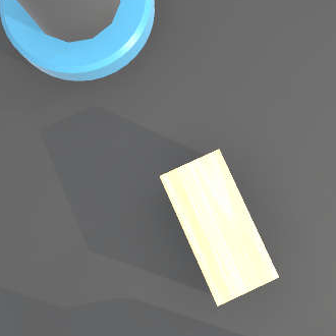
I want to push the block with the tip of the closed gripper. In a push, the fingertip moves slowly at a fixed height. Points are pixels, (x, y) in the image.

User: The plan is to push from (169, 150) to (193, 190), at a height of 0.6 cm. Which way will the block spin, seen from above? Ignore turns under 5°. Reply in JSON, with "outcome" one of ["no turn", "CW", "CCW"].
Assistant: {"outcome": "no turn"}
